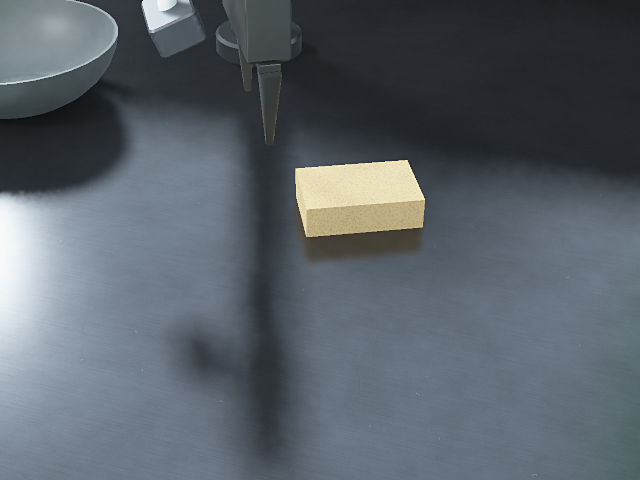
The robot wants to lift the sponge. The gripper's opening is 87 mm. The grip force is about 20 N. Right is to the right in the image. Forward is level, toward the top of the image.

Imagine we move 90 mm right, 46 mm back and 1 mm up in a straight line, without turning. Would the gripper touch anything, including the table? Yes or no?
No
